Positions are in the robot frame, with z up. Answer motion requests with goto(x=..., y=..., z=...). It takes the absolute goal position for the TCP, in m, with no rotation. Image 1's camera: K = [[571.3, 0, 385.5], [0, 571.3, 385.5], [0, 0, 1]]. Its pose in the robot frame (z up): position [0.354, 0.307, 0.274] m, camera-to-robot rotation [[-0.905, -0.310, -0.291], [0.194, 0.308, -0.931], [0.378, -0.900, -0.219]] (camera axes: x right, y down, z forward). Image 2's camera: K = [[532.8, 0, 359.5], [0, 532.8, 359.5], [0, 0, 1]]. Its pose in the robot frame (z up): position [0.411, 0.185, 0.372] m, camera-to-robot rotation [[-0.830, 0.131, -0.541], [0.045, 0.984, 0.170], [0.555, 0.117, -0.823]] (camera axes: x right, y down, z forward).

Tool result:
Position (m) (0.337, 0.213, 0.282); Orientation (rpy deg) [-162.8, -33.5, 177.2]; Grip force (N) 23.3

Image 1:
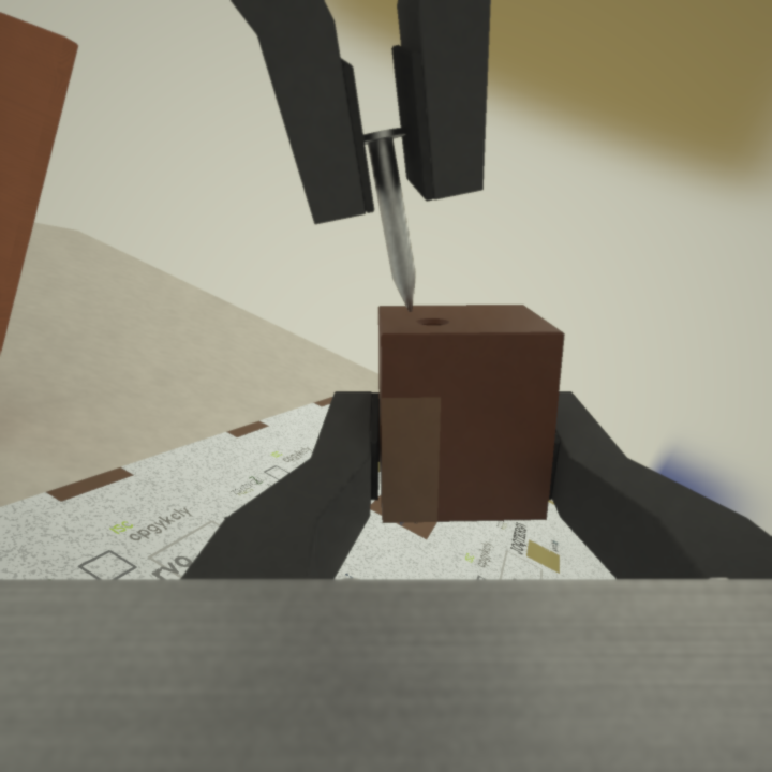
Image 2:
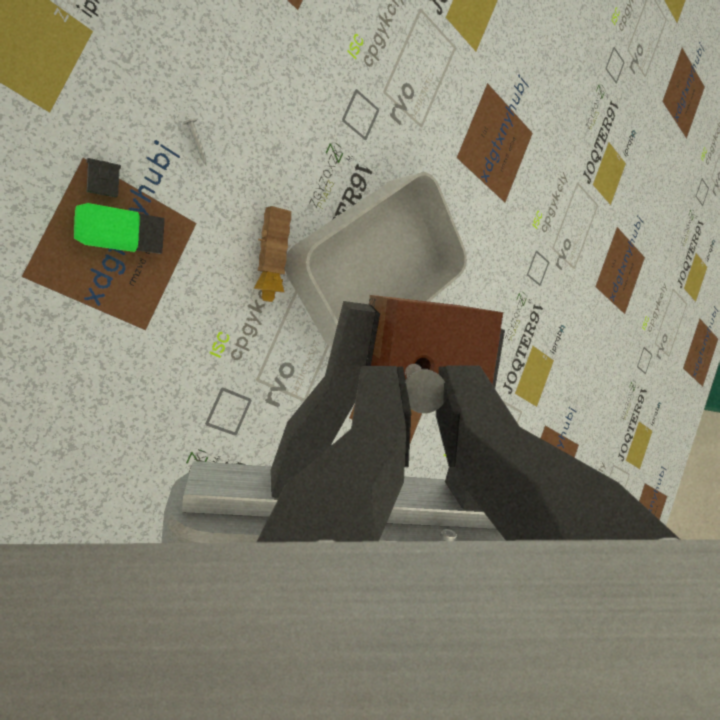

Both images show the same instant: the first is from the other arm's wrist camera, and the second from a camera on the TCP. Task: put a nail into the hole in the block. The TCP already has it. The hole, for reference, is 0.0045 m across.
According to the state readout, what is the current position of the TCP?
(0.337, 0.213, 0.282)
